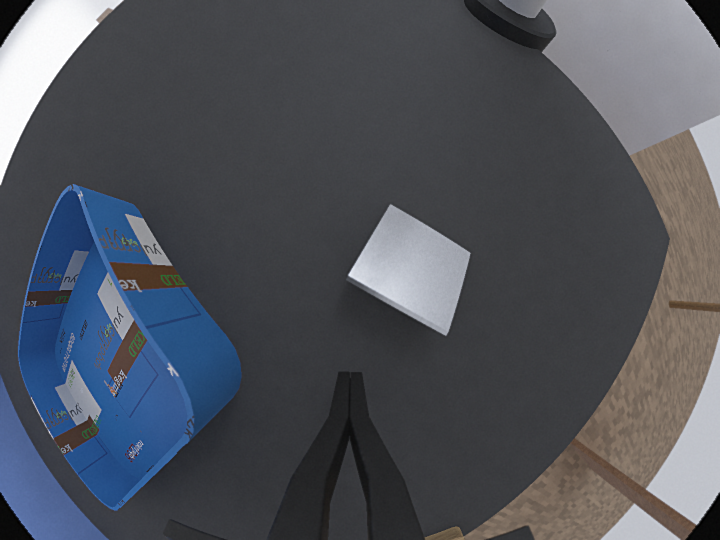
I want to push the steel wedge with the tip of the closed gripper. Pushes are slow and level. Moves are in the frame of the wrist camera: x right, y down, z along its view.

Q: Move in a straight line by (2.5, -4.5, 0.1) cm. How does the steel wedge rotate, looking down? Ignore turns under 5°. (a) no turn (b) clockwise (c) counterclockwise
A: a

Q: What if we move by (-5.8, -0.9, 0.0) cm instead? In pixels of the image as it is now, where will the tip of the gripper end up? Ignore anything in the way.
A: (230, 359)

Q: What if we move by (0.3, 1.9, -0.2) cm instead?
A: (357, 421)

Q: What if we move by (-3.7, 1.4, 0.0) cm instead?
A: (275, 406)

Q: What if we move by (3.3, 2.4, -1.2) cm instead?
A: (423, 437)
